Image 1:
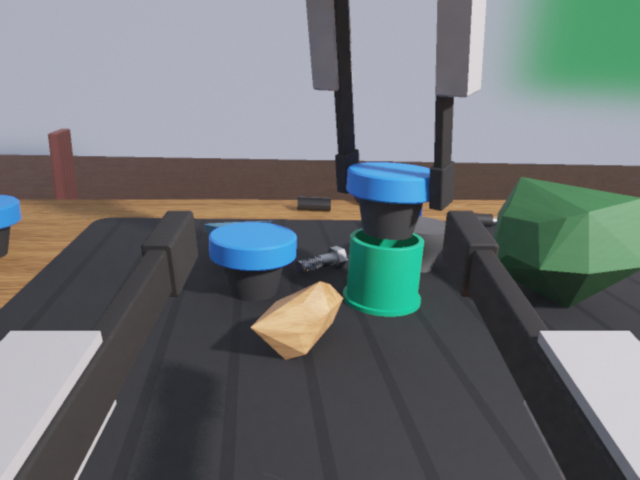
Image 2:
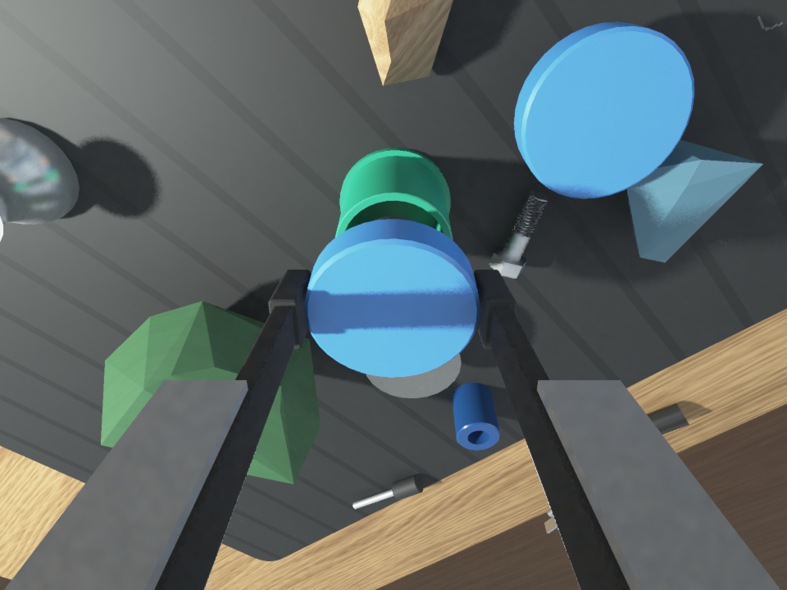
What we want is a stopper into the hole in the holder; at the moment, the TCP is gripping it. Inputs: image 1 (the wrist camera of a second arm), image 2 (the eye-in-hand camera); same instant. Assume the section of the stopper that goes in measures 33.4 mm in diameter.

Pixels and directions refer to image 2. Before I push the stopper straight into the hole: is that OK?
Yes. It's lined up and straight, so push it straight in.
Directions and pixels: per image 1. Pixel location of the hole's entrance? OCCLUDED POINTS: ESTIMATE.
(386, 237)
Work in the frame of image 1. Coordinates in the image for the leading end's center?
(387, 232)
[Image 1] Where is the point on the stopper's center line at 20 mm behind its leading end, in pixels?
(391, 195)
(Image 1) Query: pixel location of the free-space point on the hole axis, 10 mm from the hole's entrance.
(388, 219)
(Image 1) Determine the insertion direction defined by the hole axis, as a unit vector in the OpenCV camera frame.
[-0.05, 0.95, 0.31]
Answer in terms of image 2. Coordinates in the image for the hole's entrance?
(393, 248)
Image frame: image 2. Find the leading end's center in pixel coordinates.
(393, 253)
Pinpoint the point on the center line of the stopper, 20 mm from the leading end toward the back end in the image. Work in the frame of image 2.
(392, 288)
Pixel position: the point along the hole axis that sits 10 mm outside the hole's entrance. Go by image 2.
(393, 264)
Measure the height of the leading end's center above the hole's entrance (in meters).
0.003
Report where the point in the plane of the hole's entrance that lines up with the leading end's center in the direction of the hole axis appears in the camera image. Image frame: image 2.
(393, 248)
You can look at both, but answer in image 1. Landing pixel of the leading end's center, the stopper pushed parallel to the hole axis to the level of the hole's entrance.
(387, 237)
